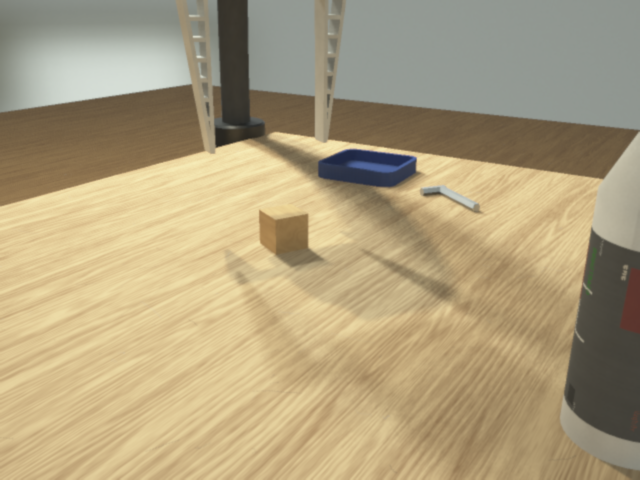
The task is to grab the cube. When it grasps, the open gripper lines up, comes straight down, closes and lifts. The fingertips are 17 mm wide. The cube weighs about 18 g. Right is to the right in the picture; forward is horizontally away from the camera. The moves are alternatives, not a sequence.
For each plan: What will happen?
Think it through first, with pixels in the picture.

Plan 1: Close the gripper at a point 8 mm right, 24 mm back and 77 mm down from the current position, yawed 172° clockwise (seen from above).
Open fingertips: (226, 249) and (324, 227)
Their height above the table: 5 mm
Way in: clear.
The fingers overlap it by 27 mm from their tips.
Width at the pads: 31 mm
Once gripped, the pads press on it head-on.
Weight: about 18 g
Center of mass: (283, 228), 9 mm horizontally from the middle of where it's gripped
The pads can hold that.
Answer: It's held firmly, and lifts cleanly.

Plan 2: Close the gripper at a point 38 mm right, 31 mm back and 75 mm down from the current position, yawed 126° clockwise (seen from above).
Open fingertips: (299, 262) and (320, 221)
Their height above the table: 6 mm
Way in: clear.
The fingers overlap it by 25 mm from their tips.
They meet a corner or a slope.
That's too steep for friction to hold.
Answer: It slips out as the fingers close.
